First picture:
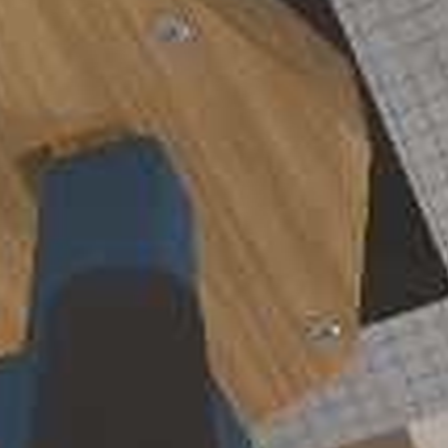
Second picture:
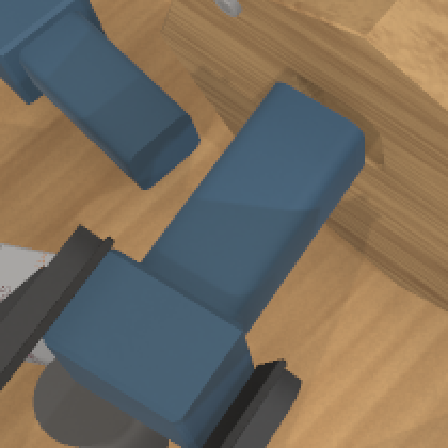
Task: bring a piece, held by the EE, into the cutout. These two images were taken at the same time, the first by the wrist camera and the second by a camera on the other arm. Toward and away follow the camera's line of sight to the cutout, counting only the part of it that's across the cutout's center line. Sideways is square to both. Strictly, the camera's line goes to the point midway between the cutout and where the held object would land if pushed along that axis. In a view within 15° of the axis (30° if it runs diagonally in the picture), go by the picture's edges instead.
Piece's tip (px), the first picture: (118, 193)
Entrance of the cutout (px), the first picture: (92, 190)
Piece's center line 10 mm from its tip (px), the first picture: (117, 240)
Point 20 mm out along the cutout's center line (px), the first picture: (78, 278)
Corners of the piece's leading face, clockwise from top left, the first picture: (35, 164), (155, 129), (199, 219), (84, 251)
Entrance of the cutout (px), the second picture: (338, 123)
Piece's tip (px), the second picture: (320, 125)
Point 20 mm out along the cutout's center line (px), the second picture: (264, 209)
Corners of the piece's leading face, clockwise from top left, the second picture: (273, 76), (364, 128), (364, 171), (280, 122)
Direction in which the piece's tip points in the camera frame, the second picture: [0.50, -0.78, 0.39]
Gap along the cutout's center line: 0.004 m
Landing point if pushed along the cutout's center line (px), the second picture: (334, 109)
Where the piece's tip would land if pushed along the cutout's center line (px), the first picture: (120, 178)

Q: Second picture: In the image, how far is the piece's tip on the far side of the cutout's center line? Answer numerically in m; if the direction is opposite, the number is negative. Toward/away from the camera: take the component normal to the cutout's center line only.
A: -0.004

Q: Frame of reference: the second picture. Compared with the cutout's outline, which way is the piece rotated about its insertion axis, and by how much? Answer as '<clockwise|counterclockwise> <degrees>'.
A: clockwise 4

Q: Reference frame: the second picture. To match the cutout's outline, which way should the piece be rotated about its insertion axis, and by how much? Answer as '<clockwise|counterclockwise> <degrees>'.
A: counterclockwise 4

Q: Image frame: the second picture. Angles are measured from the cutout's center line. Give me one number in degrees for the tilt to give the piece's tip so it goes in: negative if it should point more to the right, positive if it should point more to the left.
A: -5°

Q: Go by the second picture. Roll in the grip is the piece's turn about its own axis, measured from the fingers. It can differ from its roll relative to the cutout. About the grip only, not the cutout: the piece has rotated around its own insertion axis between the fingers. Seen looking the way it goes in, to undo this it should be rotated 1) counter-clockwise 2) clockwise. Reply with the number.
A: 2

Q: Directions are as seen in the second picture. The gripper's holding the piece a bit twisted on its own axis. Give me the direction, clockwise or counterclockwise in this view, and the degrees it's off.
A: Counterclockwise, 21°

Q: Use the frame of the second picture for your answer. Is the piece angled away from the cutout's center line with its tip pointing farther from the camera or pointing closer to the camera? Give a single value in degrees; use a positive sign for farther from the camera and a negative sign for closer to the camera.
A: 3

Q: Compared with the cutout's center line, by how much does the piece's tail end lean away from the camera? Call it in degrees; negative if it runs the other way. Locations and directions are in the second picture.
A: -3

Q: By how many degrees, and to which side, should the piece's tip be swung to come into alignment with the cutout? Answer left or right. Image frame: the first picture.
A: 4 degrees, right
